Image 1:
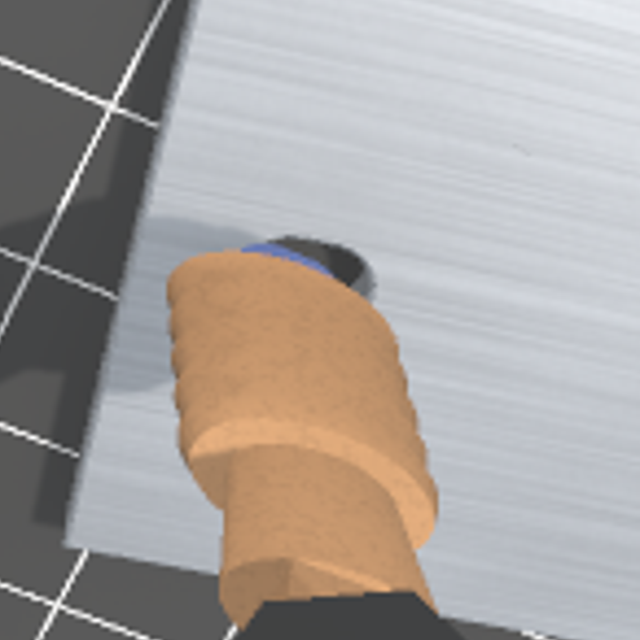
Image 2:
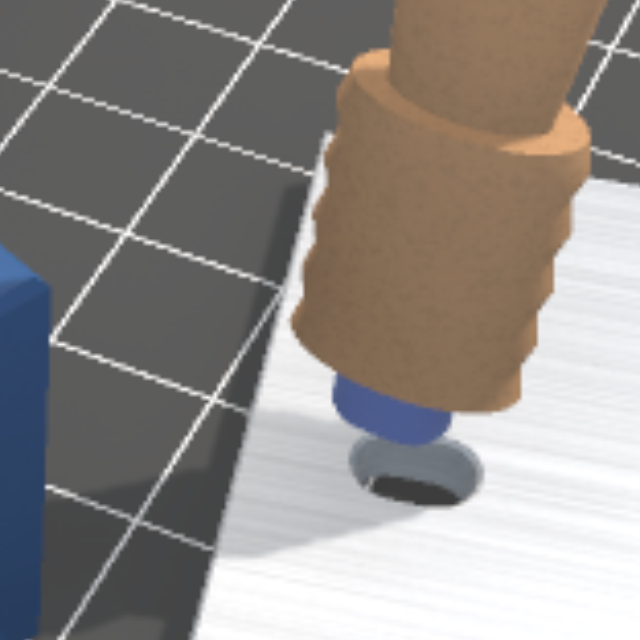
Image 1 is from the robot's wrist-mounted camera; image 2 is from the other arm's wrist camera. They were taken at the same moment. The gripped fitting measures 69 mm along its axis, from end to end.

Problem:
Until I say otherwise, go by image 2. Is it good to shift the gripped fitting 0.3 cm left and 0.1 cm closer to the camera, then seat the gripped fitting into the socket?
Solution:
No. That move goes the wrong way. Tilt the gripped fitting's tail end 2.4 deg left and 2.6 deg closer to the camera, pivoting on its tip. Roll it 12.9 deg counterclockwise, as seen from its tail end. Move the gripped fitting 0.3 cm right and 0.1 cm closer to the camera. Then push it straight in.

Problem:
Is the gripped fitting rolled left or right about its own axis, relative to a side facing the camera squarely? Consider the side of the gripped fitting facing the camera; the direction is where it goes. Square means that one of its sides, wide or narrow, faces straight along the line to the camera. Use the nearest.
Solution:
Left
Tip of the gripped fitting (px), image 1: (277, 288)
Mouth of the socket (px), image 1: (308, 284)
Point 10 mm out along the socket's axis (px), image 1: (312, 343)
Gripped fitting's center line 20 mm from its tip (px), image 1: (299, 409)
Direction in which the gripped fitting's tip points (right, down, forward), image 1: [-0.08, -0.54, 0.84]
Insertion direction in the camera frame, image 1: [-0.03, -0.57, 0.82]
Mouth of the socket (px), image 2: (416, 467)
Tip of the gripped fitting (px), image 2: (390, 409)
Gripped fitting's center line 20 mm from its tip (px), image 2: (438, 222)
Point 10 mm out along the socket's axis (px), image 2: (434, 383)
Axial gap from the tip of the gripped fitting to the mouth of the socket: 0.5 cm
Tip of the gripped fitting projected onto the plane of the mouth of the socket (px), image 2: (383, 448)
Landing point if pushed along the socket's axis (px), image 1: (276, 262)
